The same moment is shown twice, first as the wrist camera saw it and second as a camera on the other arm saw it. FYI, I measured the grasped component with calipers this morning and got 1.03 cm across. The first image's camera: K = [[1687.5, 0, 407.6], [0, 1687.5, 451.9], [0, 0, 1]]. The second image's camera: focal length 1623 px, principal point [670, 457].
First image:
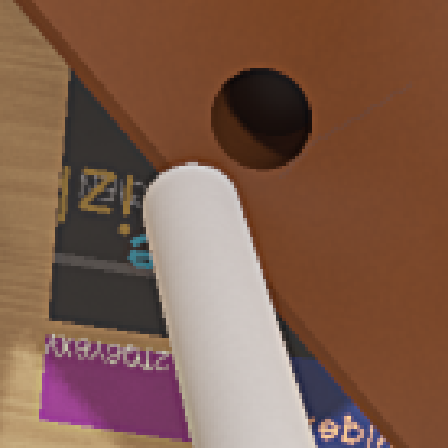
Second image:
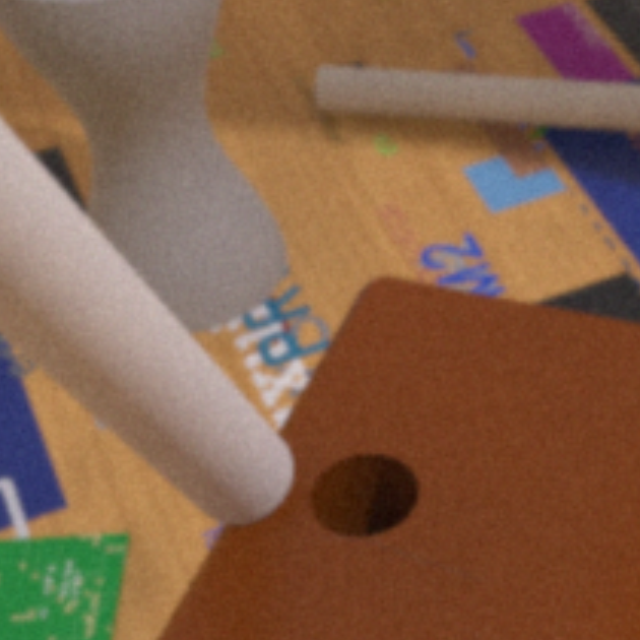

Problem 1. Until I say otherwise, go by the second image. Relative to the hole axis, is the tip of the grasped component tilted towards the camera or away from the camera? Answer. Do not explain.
away
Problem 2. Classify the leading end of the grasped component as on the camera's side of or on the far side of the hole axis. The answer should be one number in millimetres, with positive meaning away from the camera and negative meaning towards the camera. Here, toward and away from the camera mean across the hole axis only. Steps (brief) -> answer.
Tip at [241, 474], hole at [364, 494]
Gap along the axis ≈ 2.0 mm
Pushed straight in, it lands at [245, 487]
Its miss has a component of 33.9 px away from the camera
Scale that way ≈ 7.63 px/mm
Offset = 33.9 / 7.63 = 4.4 mm
=> 4.4
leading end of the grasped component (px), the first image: [190, 208]
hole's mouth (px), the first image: [261, 119]
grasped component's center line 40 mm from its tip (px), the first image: [248, 425]
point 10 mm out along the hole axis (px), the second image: [350, 425]
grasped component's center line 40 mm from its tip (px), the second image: [56, 289]
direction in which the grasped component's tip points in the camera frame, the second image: [0.10, 0.35, 0.93]
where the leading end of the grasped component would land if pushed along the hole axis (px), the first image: [193, 204]
